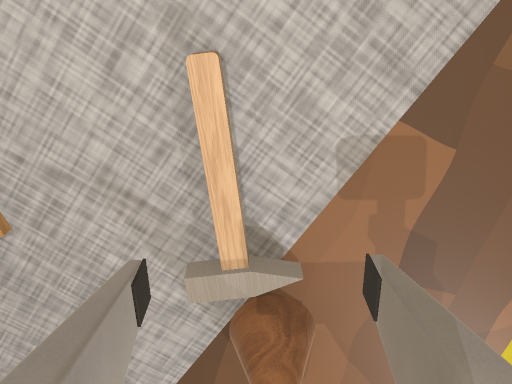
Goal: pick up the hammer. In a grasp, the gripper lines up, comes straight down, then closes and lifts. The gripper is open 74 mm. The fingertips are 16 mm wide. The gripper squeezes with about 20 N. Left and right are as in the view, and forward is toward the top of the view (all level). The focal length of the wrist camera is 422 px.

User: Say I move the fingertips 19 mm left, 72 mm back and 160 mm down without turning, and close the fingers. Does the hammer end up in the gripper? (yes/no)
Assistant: yes
